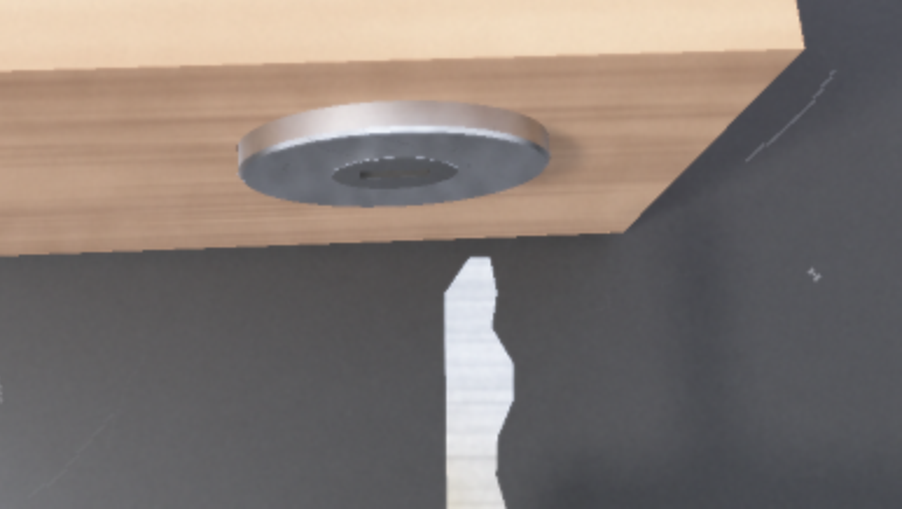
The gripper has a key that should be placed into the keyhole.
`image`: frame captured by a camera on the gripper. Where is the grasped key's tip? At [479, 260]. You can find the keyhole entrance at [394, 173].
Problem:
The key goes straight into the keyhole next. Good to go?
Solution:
No. Swing the key's back end 3° right, pivoting on its tip. Turn it 3° clockwise, as seen from its back end. Move the key 7 mm left and 3 mm away from the camera. Then push it straight in.
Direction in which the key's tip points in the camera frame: [0.00, -0.91, 0.41]
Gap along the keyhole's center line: 9 mm
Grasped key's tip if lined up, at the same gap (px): [398, 271]
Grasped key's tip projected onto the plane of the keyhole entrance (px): [472, 160]
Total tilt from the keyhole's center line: 3°
